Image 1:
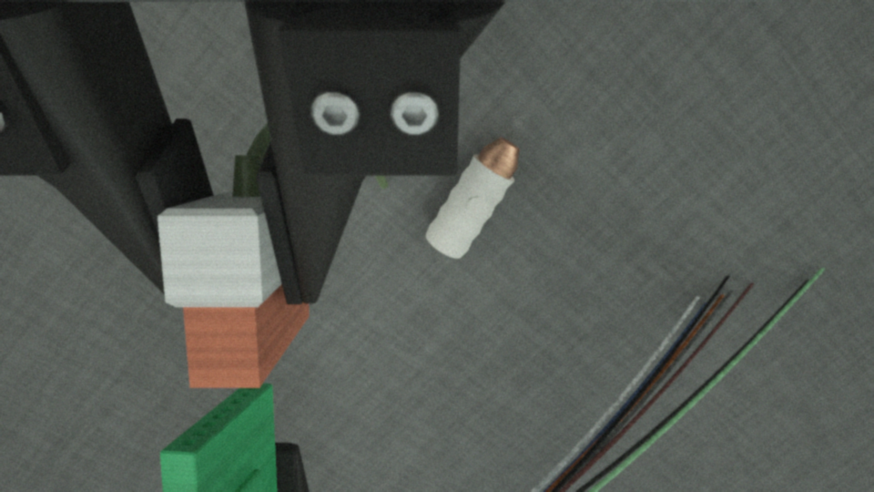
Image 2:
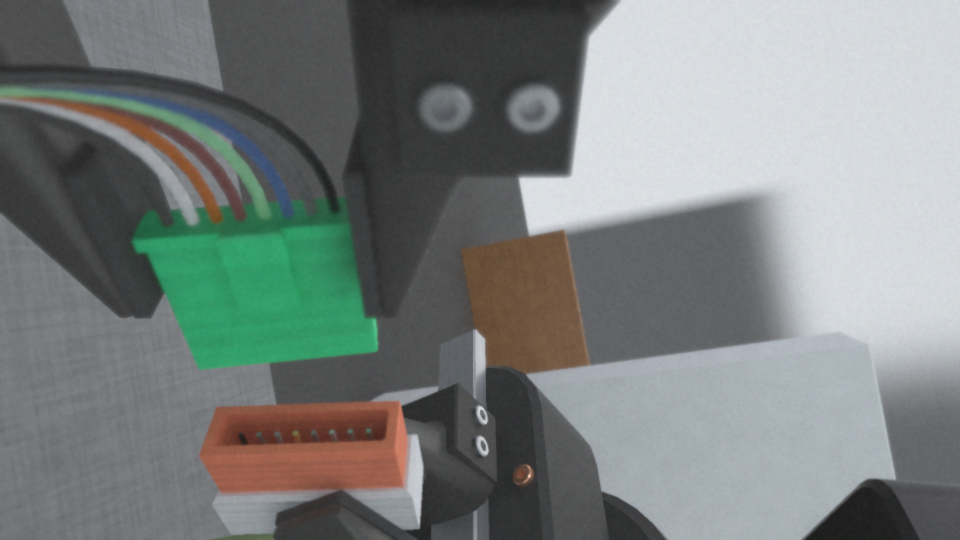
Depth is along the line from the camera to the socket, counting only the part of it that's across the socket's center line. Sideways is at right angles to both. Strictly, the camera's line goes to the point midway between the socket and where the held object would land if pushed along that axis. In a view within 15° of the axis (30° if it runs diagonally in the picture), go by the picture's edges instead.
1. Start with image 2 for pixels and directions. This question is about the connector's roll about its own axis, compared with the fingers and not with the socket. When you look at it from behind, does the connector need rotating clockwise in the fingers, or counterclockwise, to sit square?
clockwise
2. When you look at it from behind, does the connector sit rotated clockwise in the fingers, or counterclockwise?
counterclockwise
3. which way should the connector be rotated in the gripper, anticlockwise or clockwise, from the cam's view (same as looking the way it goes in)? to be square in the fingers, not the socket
clockwise
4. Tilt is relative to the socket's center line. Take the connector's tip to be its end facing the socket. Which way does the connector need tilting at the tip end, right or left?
Right
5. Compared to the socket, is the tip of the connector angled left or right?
Left.
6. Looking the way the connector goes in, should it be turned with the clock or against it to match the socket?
With it
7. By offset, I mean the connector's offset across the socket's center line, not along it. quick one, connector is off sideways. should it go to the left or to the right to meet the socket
to the left
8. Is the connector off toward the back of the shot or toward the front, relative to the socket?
Toward the back
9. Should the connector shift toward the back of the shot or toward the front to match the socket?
Toward the front
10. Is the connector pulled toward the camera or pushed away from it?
pushed
